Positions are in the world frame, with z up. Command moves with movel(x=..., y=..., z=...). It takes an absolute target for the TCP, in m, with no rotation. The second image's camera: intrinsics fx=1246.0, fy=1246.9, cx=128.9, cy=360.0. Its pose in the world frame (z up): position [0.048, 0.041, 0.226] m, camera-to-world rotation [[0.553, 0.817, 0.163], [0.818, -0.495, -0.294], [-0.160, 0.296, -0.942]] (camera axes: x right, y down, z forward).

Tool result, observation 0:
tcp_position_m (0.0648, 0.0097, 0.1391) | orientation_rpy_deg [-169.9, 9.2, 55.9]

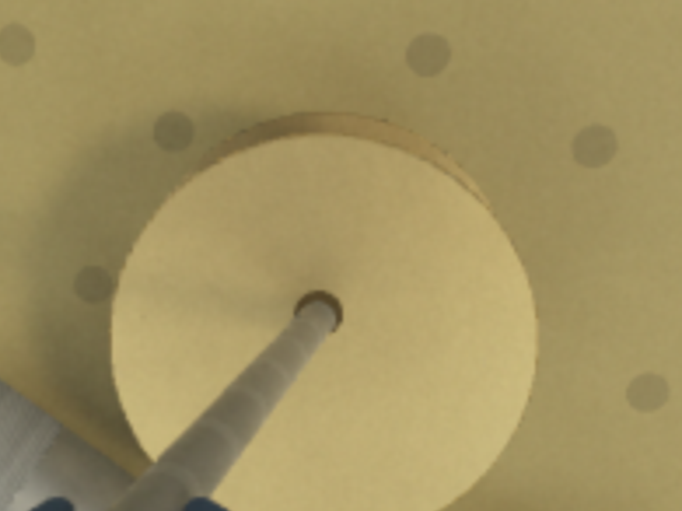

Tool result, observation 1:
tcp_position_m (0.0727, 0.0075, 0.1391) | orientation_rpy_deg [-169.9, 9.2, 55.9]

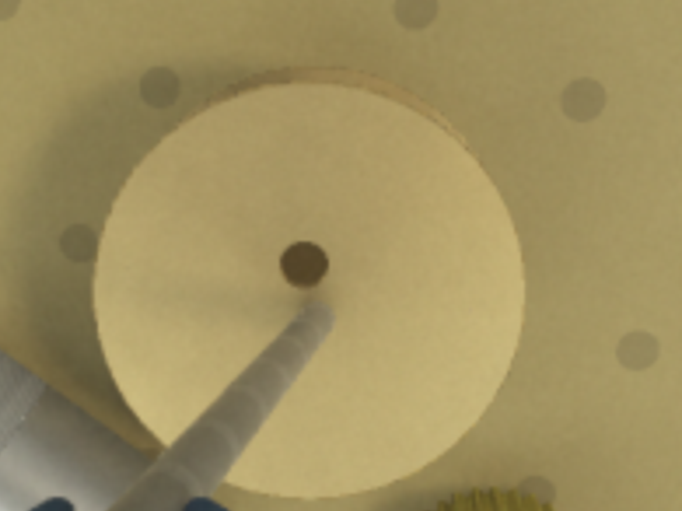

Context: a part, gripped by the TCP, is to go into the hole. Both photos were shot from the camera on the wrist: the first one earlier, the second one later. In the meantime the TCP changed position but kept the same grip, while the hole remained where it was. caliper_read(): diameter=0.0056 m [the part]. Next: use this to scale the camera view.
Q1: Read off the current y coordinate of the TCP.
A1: 0.0075 m

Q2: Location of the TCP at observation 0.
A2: (0.0648, 0.0097, 0.1391)
